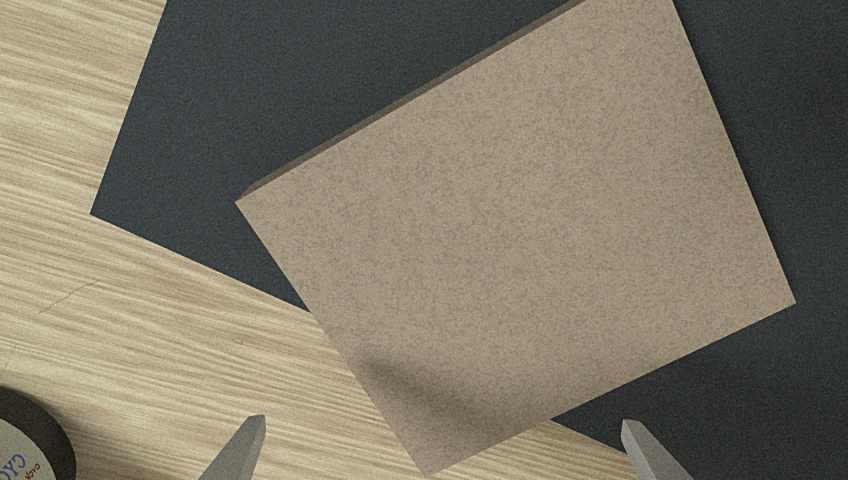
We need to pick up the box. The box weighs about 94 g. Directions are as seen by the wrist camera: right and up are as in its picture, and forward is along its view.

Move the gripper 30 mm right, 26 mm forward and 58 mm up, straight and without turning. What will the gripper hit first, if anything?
Nothing

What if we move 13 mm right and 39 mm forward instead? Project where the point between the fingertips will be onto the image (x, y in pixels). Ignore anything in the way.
[481, 391]

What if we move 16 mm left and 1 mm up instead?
[383, 421]

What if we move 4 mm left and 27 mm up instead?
[429, 325]

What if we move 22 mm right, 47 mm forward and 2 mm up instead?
[505, 379]

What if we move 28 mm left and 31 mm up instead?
[340, 311]

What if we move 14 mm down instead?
[444, 475]
